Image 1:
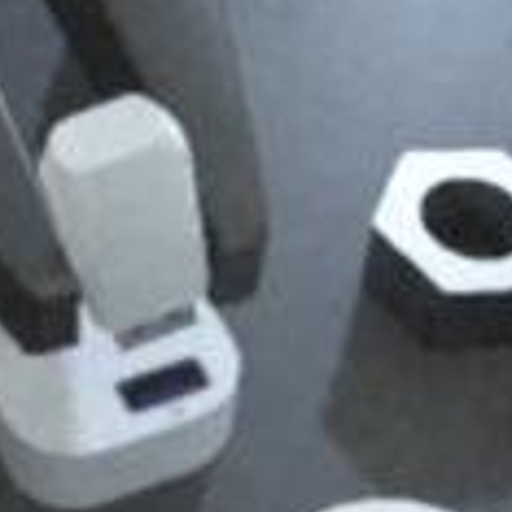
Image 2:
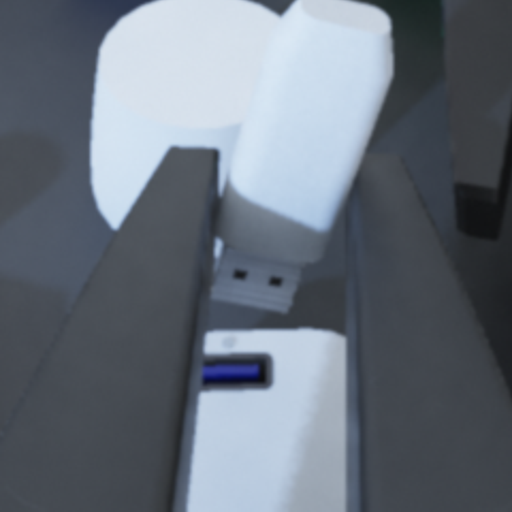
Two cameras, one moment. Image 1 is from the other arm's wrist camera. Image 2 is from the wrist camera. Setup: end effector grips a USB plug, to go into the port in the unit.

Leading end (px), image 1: [154, 326]
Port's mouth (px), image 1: [163, 384]
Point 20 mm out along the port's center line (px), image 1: [169, 302]
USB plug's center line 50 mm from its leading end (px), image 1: [106, 133]
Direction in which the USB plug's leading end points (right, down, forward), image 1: [0.19, 0.47, 0.86]
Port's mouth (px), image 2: [227, 371]
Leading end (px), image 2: [248, 296]
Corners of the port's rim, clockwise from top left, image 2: [188, 359], [266, 357], [267, 383], [187, 386]
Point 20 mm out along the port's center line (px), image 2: [229, 291]
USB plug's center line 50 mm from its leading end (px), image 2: [345, 14]
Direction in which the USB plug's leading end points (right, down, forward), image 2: [-0.30, 0.85, 0.43]
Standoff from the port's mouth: 17.3 mm
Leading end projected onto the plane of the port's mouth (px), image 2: [245, 364]
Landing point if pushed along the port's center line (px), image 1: [150, 396]
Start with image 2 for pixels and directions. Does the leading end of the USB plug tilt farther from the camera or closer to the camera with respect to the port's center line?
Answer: Closer
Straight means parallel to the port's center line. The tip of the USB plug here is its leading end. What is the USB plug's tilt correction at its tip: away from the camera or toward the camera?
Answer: The tip needs 9° away from the camera.
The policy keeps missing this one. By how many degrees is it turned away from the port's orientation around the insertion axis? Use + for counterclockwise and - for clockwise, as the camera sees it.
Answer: -4°
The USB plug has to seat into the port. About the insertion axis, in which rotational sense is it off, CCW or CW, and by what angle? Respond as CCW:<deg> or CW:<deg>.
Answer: CW:4
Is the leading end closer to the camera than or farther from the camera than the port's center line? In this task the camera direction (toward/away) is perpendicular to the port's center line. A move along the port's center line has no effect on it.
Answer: Farther
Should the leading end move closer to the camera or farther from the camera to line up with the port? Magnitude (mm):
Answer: Closer, 1.3 mm
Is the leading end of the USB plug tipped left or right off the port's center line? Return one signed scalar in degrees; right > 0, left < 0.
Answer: -13
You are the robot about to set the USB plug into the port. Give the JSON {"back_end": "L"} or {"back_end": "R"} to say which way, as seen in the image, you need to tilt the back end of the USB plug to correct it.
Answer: {"back_end": "L"}
